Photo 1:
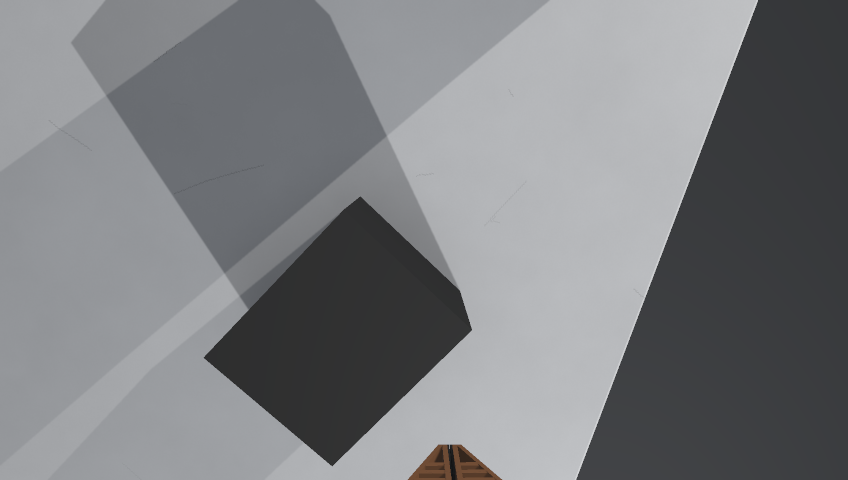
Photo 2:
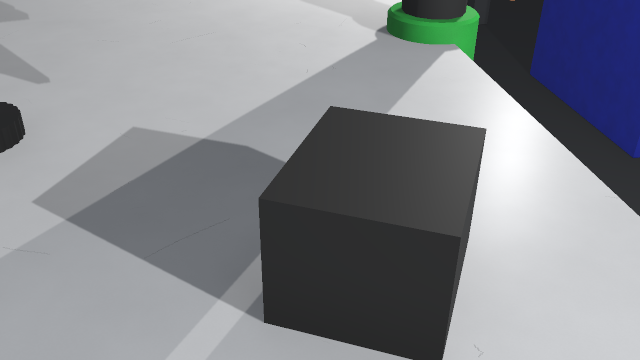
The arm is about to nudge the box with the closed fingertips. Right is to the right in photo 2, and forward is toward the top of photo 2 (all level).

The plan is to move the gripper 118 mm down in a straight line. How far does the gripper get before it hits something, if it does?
About 67 mm
